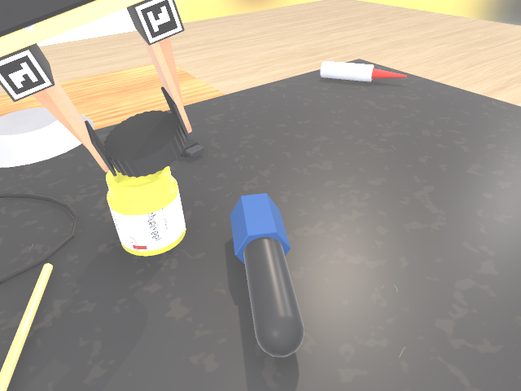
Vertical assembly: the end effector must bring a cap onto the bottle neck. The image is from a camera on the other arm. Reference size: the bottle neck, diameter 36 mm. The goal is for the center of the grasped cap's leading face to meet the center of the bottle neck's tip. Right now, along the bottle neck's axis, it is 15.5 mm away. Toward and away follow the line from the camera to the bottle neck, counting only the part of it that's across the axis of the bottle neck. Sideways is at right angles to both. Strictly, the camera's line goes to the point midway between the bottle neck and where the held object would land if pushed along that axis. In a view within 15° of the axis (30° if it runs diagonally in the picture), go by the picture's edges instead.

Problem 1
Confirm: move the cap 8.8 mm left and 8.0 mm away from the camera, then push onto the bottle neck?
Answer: No. Tilt the cap's upper end 12.9° right and 8.7° away from the camera, pivoting on its lower end. Then make that move, and push it straight on.
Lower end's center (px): (149,150)
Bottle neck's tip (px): (137,170)
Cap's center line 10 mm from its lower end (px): (141,136)
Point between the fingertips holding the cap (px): (148,147)
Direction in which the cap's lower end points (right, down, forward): [0.19, 0.66, 0.73]
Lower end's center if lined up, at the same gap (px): (131,147)
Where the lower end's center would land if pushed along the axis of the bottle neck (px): (155,174)
